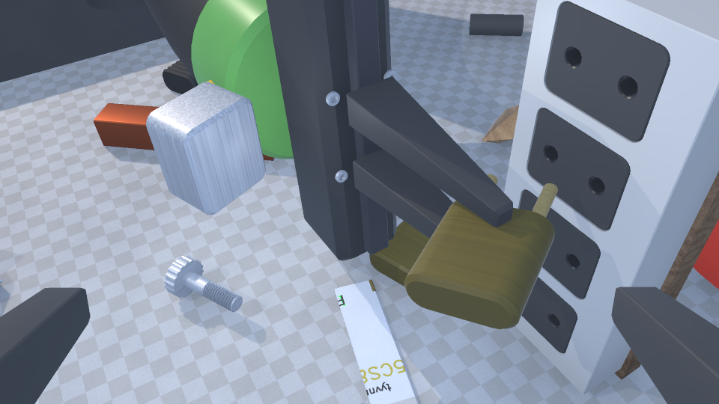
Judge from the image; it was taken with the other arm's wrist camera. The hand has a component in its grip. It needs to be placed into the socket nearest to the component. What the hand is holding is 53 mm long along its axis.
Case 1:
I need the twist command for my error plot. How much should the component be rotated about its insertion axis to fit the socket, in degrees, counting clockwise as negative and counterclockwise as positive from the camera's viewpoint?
-10°

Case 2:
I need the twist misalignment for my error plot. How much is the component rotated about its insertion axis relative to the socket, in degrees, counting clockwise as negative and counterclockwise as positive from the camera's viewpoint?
10°

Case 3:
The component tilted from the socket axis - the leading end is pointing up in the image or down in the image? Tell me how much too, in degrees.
23° up

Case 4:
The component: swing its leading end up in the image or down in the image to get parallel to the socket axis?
Down

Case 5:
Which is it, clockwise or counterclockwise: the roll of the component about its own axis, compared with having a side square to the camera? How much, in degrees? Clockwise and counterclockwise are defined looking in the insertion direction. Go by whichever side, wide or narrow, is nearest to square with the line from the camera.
23° counterclockwise

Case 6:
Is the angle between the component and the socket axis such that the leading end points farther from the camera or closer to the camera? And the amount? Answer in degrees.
18° farther

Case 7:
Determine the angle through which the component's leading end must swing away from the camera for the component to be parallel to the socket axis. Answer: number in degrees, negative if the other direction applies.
-18

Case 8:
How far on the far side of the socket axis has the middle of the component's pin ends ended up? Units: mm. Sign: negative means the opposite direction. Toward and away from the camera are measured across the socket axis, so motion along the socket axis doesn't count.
6.3

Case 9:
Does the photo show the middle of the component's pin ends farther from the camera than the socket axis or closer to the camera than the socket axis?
Farther

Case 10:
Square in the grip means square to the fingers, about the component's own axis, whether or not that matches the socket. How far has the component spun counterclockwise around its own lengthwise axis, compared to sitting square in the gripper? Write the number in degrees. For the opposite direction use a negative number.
8
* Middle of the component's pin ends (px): [520, 183]
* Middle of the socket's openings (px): [572, 169]
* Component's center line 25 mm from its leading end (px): [493, 235]
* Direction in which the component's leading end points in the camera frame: [0.48, -0.62, 0.62]
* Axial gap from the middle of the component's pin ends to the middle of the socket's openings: 15.0 mm
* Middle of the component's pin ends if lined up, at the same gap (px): [537, 187]
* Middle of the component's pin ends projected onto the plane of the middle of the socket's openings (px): [555, 165]
